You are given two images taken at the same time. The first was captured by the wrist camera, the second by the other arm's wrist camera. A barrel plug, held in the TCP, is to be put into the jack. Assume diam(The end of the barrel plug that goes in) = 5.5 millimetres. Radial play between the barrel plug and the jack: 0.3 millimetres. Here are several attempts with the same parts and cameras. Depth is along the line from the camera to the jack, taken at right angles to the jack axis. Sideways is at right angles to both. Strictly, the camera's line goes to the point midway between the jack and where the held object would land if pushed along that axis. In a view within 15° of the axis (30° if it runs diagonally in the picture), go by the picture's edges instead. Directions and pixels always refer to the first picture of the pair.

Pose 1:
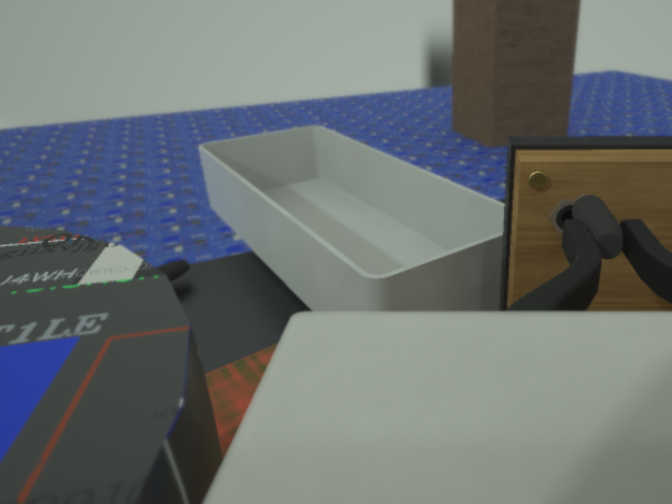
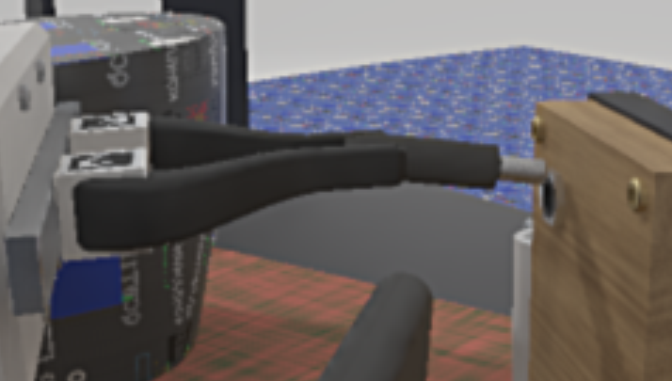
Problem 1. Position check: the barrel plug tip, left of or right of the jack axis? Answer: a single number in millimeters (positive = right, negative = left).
6.0
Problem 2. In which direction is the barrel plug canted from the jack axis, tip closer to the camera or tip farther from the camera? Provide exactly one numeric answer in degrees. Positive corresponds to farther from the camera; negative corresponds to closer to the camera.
10
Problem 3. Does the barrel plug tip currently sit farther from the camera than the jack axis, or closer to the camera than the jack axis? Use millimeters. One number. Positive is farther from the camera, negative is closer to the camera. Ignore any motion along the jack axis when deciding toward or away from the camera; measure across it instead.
-3.6
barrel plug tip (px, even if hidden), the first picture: [583, 202]

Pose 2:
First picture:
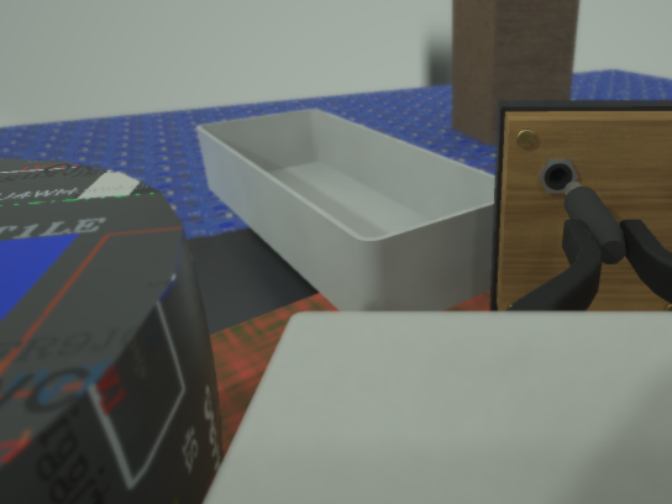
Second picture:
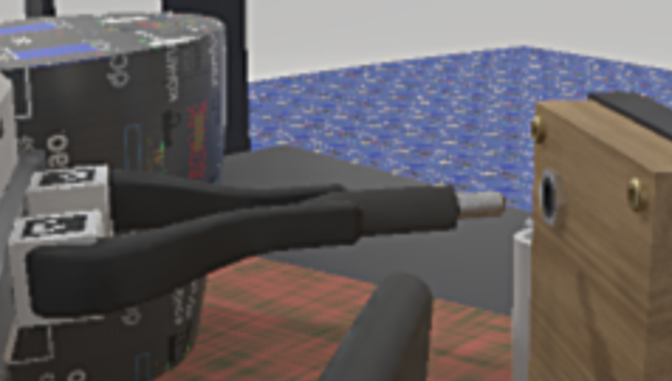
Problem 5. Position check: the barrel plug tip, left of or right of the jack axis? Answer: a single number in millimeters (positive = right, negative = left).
1.9
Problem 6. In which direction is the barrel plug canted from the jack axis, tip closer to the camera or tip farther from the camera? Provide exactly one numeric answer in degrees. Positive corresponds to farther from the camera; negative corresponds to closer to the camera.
0
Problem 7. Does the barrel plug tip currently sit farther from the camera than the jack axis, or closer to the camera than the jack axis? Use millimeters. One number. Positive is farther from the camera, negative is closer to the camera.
1.4
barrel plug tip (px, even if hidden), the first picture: [572, 188]

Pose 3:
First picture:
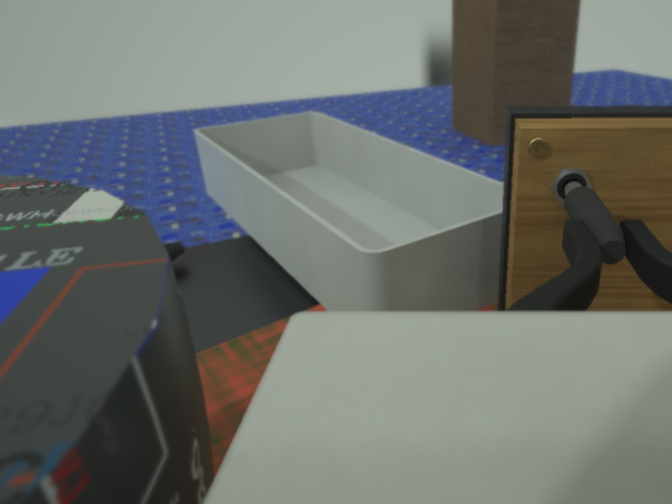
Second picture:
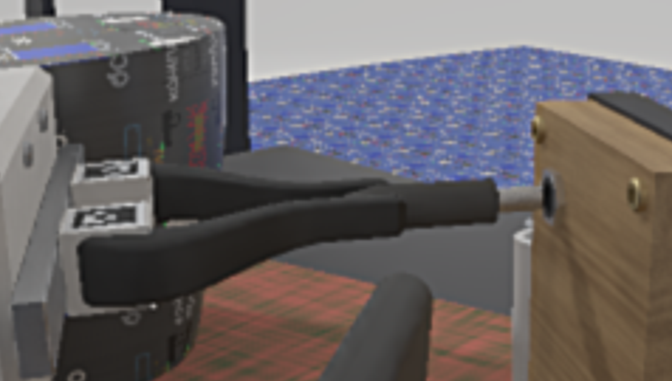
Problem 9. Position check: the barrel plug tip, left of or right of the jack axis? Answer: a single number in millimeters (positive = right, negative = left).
0.0
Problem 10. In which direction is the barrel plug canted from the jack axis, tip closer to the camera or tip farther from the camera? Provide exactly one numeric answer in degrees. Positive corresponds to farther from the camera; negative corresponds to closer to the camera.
0
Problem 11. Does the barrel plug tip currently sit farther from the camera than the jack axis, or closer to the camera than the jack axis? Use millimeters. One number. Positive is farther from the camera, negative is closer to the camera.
0.0
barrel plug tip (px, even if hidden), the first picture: [572, 188]

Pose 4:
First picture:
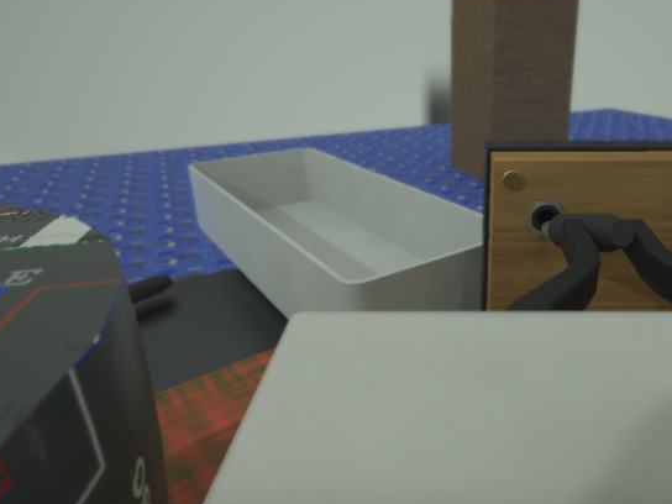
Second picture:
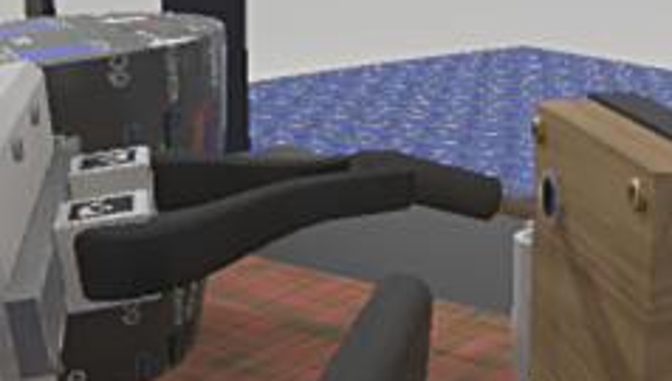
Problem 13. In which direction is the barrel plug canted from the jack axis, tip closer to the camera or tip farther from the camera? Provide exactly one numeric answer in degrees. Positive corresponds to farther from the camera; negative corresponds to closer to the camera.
12
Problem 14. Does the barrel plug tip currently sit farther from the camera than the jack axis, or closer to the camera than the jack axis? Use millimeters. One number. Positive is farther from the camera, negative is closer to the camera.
2.3
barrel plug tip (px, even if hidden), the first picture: [548, 229]

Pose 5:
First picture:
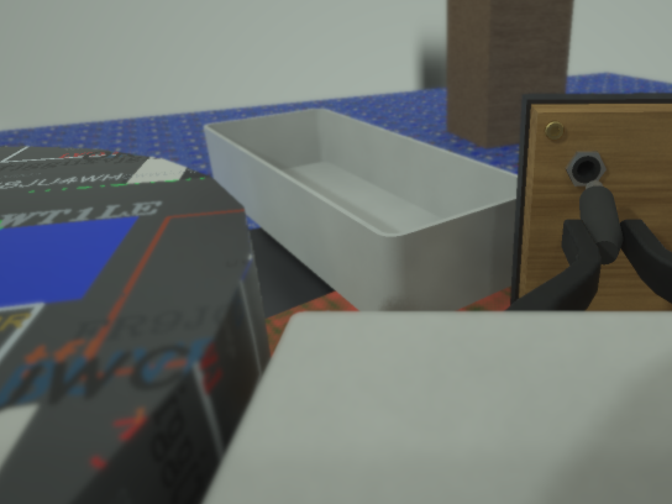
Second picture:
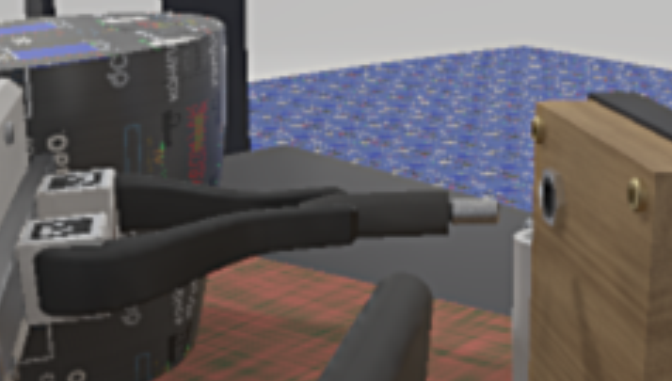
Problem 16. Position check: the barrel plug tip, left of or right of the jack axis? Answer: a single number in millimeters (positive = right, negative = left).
0.0
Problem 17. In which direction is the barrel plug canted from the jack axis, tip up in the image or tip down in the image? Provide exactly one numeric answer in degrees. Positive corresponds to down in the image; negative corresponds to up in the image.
-1
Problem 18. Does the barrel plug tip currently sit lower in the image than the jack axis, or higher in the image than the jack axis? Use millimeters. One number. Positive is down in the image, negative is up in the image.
2.4
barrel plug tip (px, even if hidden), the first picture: [594, 187]

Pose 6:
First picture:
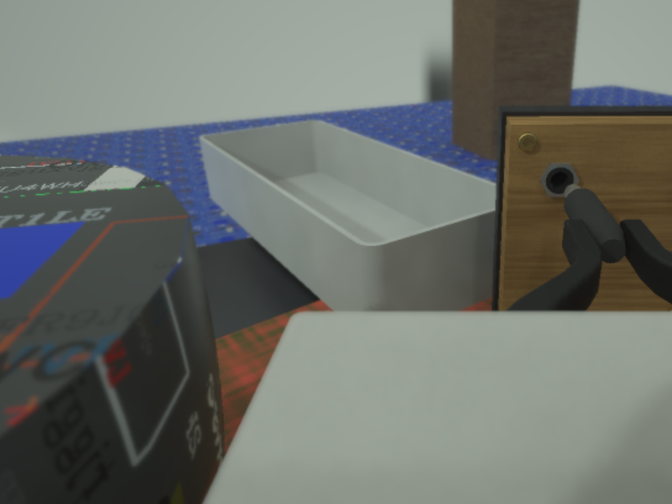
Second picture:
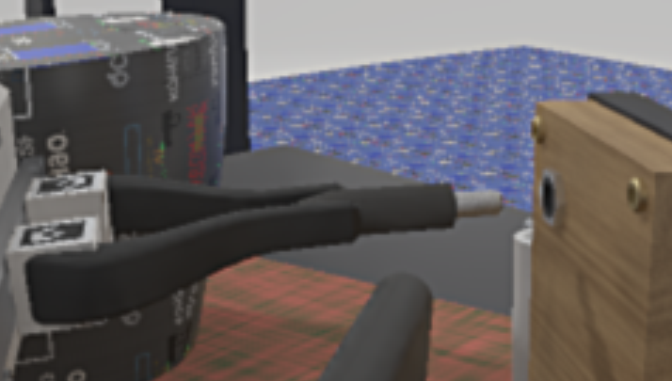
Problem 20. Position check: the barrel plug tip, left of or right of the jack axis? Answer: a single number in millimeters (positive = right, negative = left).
1.8
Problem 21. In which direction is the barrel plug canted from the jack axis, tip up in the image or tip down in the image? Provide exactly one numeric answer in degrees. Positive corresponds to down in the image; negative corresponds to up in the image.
0
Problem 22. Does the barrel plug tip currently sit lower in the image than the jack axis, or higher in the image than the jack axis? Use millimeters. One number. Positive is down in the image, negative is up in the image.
0.0
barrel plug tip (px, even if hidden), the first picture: [572, 191]
